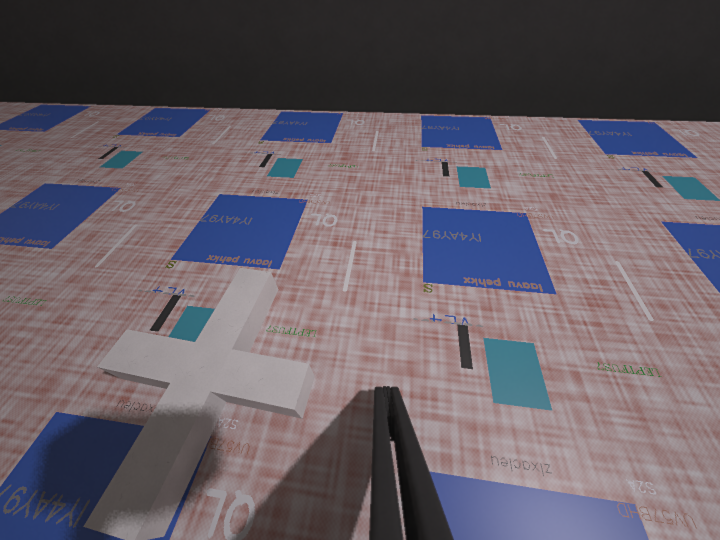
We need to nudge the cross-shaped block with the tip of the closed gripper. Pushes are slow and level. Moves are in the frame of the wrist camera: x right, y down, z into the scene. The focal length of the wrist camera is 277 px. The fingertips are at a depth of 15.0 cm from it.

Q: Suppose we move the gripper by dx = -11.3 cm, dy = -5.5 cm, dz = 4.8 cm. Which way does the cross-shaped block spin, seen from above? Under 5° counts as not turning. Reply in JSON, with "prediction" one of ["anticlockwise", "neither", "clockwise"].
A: {"prediction": "anticlockwise"}
